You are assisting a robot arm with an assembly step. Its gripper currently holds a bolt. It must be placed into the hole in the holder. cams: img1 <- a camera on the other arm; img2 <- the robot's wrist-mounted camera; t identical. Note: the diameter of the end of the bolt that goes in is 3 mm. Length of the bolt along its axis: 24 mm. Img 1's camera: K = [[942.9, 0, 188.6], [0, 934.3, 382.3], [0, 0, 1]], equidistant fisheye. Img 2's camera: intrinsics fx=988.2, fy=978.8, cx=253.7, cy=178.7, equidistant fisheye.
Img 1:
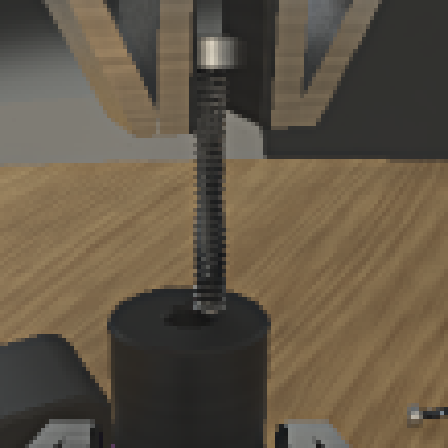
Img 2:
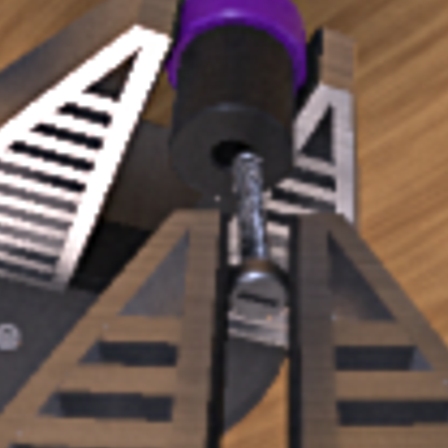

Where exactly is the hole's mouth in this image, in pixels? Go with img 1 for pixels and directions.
[189, 315]
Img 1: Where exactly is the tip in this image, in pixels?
[210, 308]
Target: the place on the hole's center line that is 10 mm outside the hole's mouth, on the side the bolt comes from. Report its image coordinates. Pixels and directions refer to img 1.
[189, 207]
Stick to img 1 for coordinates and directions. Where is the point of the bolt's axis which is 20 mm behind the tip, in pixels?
[209, 79]
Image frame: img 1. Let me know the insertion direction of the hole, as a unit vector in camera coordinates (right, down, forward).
[0.00, 0.88, 0.48]
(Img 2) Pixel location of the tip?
[247, 164]
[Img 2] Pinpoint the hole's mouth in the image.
[231, 156]
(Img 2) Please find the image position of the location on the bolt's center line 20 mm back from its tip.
[256, 274]
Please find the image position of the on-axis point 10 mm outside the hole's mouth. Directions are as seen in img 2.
[228, 220]
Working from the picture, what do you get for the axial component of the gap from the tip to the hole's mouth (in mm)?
0.6 mm
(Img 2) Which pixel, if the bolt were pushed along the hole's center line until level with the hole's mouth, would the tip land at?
[247, 160]
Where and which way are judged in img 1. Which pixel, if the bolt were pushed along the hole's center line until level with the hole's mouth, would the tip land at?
[210, 315]
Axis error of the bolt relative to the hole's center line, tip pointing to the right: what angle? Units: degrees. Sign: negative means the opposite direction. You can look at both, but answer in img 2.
-3
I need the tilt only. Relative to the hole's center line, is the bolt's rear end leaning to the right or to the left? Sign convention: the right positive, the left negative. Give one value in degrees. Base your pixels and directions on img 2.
3
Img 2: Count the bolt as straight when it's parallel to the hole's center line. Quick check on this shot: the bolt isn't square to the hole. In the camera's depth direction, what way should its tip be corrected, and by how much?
Toward the camera, 11°
